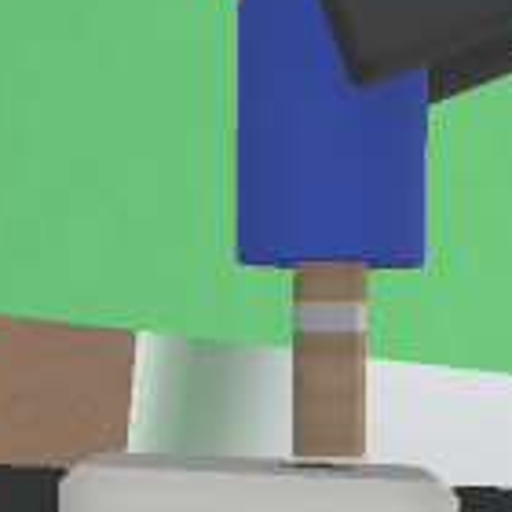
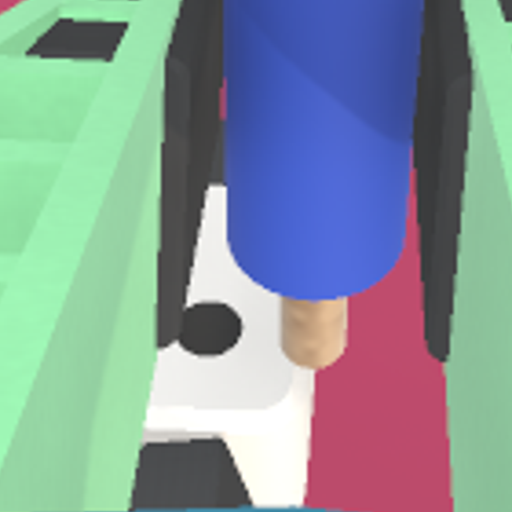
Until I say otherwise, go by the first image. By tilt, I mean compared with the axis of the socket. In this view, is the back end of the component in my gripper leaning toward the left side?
Yes

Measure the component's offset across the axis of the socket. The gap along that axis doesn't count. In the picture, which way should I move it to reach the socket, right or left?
left

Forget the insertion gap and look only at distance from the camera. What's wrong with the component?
Too far from the camera.

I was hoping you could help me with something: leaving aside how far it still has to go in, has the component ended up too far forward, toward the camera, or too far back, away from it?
back

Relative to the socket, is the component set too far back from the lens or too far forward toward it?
Too far back from the lens, 9 mm.
